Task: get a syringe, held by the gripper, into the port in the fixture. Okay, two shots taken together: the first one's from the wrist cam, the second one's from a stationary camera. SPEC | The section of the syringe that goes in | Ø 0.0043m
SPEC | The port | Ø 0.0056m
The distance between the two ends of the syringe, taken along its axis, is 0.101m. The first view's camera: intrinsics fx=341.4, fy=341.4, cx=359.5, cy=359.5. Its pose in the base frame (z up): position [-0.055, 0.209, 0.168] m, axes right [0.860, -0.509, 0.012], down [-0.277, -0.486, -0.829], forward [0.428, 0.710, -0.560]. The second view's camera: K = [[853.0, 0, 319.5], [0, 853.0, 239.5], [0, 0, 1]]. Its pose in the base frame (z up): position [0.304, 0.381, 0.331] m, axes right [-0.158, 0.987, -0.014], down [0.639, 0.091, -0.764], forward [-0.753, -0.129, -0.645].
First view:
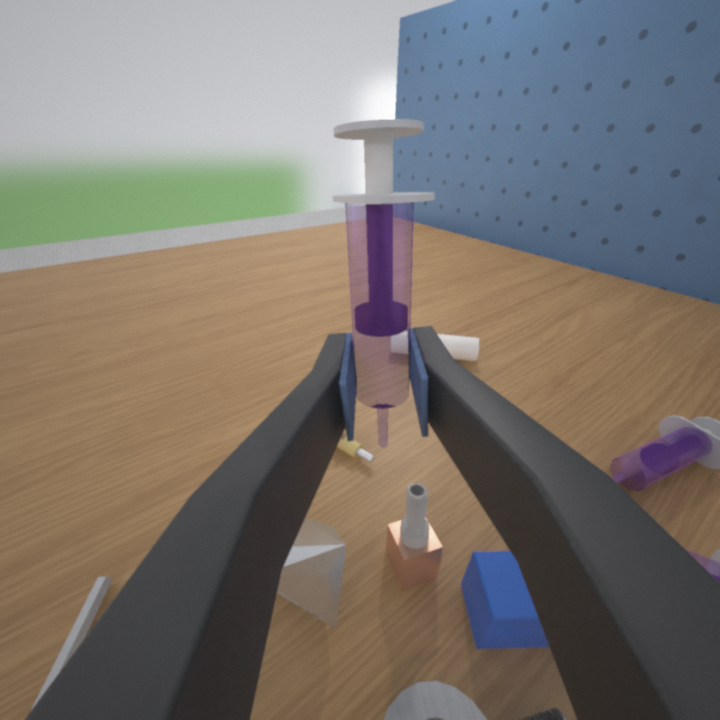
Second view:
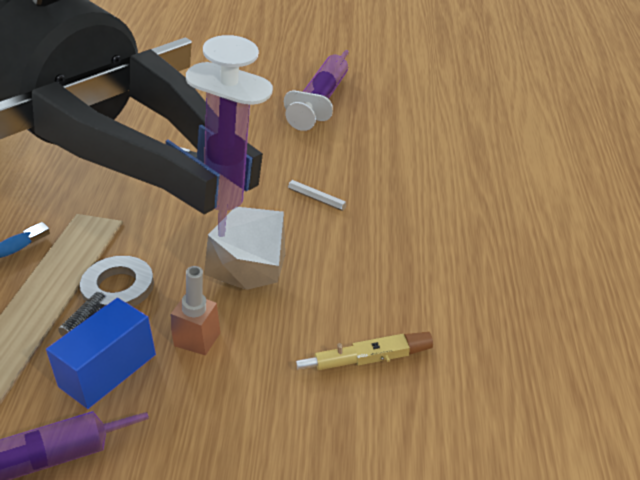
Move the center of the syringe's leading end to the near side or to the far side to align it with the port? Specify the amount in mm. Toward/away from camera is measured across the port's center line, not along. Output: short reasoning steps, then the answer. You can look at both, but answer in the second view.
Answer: The second view: tip at [221, 234], port at [194, 271]
The first view: tip at [383, 444], port at [417, 490]
Let g be the gap along the axis, d the offset away from the second view's camera, and s the offset to the right in the second view
s ≈ 12.4 mm
In the second view it looks 17.8 mm out along the axis: 0.7 g + 0.71 d - 0.01 s = 17.8
In the first view it looks 14.6 mm out along the axis: 0.68 g - 0.6 d + 0.42 s = 14.6
Solving: g = 19.3 mm, d = 6.2 mm
Answer: near side, 6.2 mm
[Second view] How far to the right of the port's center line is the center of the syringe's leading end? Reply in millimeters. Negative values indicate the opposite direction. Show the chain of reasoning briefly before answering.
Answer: Tip at [221, 234], port at [194, 271]
Gap along the axis ≈ 19.3 mm
Pushed straight in, it lands at [220, 263]
Its miss has a component of 25.4 px right
Scale that way ≈ 2.04 px/mm
Offset = 25.4 / 2.04 = 12.5 mm
Answer: +12.5
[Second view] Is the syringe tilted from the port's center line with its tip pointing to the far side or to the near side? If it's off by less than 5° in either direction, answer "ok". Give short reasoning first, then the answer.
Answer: If it were straight, the syringe would be seen about 47° from end-on
It's seen about 48° from end-on
Its rear end leans 48 - 47 = 1° to the far side, so its tip points to the near side
Answer: ok
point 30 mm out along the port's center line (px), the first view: [420, 429]
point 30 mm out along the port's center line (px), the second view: [195, 226]
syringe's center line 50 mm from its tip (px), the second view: [225, 151]
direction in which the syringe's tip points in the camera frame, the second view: [-0.11, 0.74, 0.67]
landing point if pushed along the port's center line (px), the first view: [383, 481]
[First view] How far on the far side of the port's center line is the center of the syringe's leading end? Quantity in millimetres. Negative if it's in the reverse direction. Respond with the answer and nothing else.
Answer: +2.9
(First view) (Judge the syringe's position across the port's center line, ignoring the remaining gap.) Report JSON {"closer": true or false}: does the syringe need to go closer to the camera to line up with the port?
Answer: {"closer": true}
